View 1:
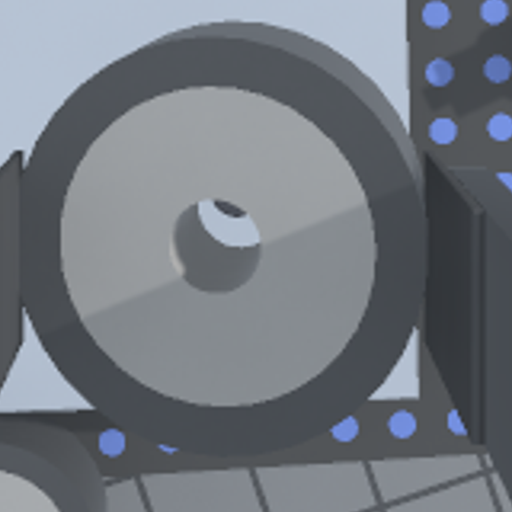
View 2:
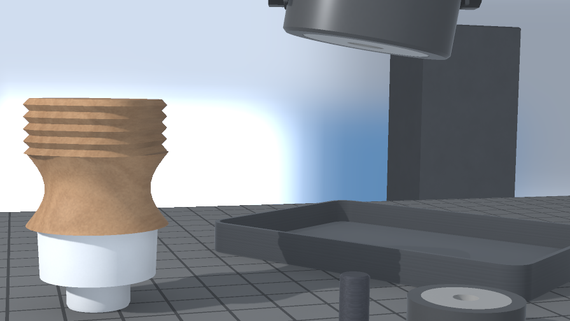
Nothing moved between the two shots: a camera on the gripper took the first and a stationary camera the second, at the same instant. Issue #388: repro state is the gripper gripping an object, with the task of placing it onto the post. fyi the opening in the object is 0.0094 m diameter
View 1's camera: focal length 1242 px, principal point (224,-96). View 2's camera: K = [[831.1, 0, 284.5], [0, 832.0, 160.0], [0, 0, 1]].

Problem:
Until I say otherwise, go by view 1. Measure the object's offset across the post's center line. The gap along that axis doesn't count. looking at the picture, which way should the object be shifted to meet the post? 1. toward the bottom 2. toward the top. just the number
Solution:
1
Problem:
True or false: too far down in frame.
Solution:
False
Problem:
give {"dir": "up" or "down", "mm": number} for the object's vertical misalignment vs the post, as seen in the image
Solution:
{"dir": "up", "mm": 13}
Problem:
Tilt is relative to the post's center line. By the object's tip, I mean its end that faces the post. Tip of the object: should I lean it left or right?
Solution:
Left.
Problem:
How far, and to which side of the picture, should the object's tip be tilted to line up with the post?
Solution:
9° to the left
